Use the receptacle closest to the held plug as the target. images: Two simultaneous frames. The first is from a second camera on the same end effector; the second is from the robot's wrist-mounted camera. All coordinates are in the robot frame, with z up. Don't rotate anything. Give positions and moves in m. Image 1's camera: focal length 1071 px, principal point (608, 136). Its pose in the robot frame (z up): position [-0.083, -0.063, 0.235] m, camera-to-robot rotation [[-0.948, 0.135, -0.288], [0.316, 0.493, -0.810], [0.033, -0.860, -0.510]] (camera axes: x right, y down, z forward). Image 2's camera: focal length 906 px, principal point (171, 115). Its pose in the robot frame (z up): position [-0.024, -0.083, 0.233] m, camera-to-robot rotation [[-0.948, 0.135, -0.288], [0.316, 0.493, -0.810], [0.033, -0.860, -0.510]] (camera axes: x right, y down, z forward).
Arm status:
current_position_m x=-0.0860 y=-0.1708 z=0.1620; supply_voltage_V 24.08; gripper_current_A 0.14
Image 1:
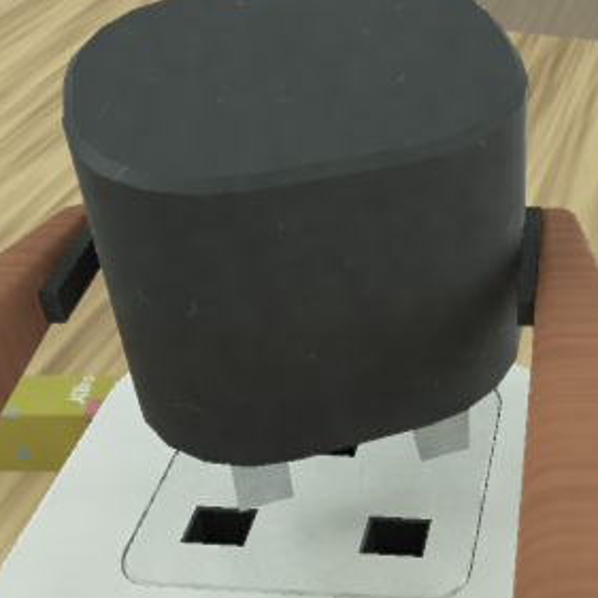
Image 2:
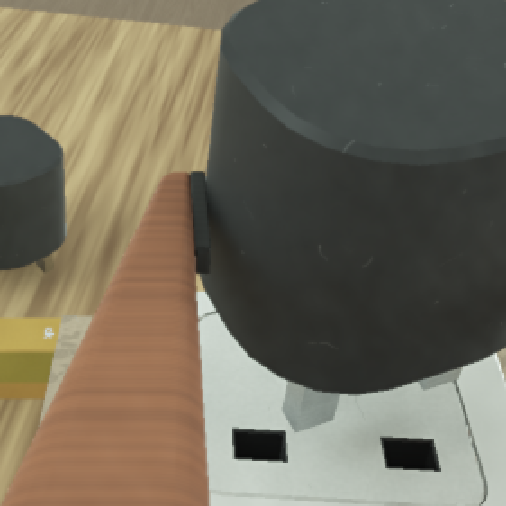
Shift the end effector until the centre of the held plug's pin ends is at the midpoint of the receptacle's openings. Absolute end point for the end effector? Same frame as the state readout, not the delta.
x=-0.0833 y=-0.1673 z=0.1555
